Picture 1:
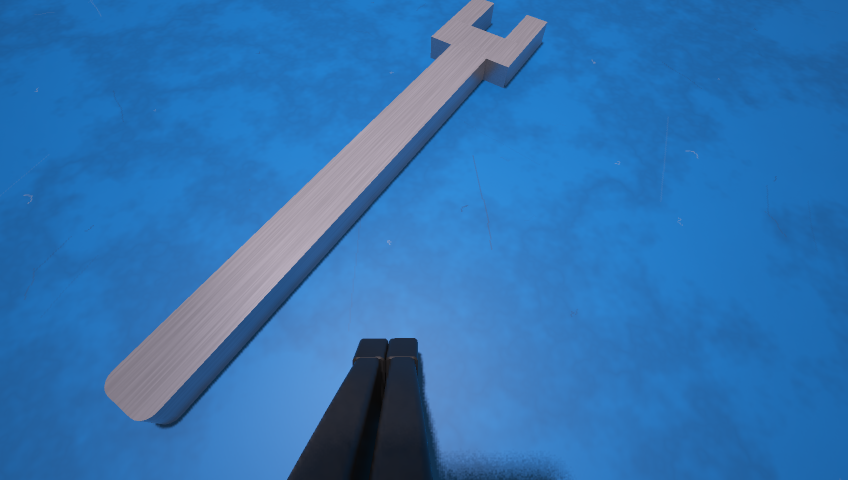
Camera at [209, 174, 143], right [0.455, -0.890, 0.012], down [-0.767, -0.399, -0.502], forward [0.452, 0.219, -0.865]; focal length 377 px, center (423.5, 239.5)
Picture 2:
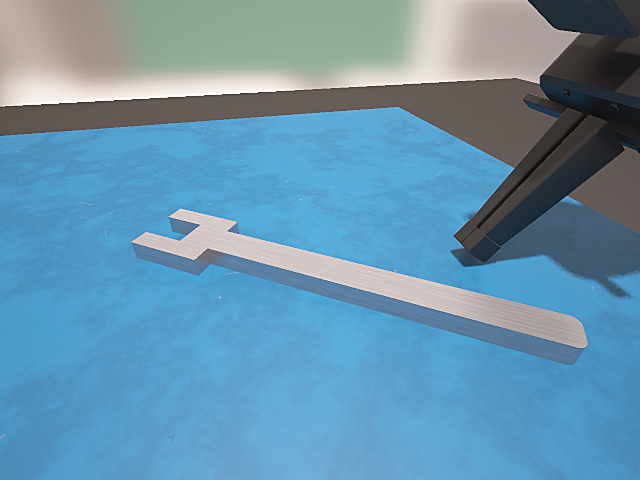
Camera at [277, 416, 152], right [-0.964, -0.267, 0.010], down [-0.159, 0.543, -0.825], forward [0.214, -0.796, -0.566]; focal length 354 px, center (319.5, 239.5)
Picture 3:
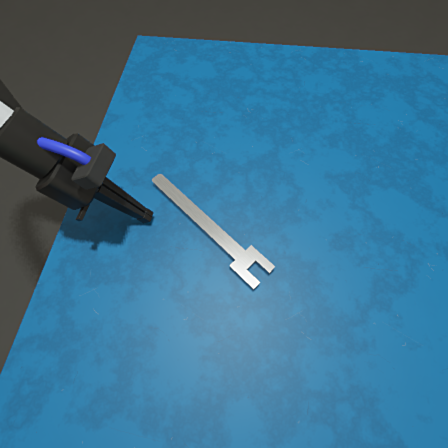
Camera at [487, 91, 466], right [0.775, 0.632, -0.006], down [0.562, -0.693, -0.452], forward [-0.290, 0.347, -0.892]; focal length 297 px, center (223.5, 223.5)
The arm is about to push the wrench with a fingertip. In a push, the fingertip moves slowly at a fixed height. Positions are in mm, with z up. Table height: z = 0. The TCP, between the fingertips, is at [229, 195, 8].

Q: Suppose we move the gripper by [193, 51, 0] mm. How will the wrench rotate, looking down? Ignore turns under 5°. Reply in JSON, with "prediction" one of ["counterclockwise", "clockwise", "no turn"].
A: {"prediction": "counterclockwise"}

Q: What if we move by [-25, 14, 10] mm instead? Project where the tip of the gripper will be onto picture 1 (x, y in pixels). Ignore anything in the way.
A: [304, 414]

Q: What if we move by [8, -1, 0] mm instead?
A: [403, 349]
